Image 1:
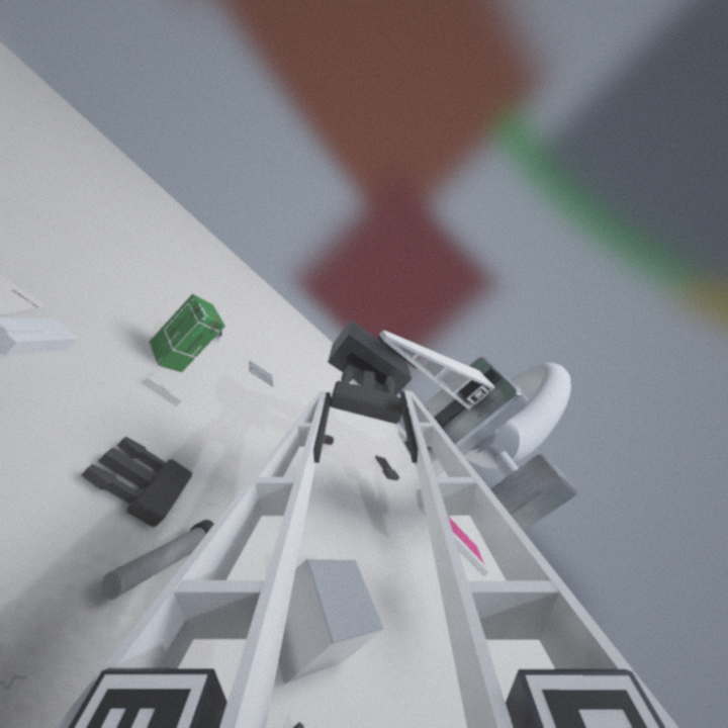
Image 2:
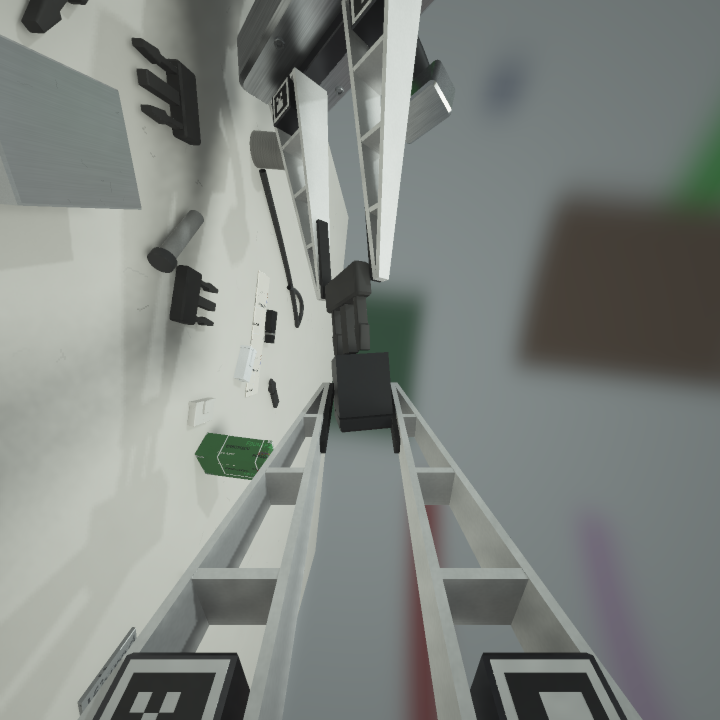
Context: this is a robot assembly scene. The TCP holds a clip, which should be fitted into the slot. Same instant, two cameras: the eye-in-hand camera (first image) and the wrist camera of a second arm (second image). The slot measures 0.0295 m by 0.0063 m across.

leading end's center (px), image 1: (368, 375)
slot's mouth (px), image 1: (370, 370)
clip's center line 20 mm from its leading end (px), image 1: (367, 392)
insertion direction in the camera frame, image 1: [0.00, -0.41, 0.91]
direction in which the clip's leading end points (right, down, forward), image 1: [0.05, -0.38, 0.92]
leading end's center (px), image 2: (351, 354)
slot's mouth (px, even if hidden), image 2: (355, 357)
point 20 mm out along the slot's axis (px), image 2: (352, 312)
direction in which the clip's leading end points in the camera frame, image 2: [0.08, 0.99, -0.10]
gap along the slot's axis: 2 mm
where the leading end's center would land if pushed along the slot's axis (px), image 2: (351, 357)
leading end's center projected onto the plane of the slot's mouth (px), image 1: (368, 373)
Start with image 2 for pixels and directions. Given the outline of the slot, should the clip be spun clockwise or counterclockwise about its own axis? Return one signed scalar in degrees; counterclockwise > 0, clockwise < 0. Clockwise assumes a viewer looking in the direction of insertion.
-21.6
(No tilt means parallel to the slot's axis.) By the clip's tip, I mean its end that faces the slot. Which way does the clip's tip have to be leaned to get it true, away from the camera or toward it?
Away
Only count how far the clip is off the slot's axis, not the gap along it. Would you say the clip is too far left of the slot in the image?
Yes
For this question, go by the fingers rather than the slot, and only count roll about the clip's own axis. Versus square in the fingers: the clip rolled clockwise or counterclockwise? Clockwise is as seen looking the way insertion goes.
clockwise
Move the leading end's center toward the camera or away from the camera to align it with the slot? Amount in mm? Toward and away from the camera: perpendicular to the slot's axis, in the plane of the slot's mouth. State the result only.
1 mm away
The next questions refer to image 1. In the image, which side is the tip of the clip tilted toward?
Right
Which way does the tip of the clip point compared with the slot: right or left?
Right
